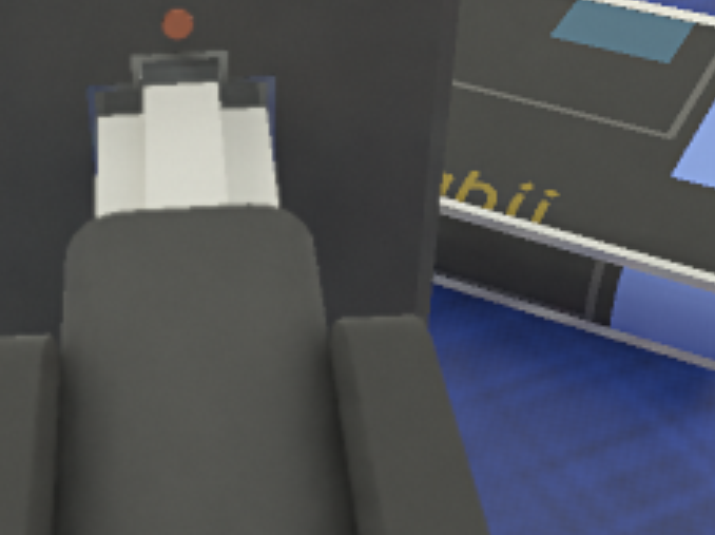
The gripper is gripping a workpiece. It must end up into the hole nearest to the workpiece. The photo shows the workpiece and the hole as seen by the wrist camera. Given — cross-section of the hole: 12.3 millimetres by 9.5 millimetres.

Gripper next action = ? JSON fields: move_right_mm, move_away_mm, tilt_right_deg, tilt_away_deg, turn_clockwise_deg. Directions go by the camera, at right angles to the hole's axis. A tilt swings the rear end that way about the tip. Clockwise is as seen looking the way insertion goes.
{"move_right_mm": 0.0, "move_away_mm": 0.0, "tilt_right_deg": 0, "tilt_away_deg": 0, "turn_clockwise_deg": 0}
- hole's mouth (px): [183, 130]
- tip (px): [184, 150]
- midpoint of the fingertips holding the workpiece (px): [197, 400]
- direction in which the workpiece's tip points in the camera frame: [-0.01, -0.69, 0.72]
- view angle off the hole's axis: 33 degrees
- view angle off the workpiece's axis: 34 degrees
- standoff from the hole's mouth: 2.5 mm
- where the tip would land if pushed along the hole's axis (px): [183, 130]
